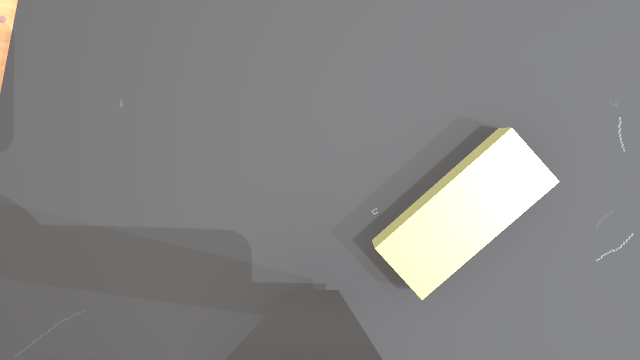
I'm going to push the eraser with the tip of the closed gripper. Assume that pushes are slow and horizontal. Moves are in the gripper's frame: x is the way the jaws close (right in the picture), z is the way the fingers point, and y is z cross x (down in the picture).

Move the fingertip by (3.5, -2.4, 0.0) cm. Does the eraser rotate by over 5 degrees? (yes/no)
no

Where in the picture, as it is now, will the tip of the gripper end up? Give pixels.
(435, 230)

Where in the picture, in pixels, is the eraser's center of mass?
(461, 212)
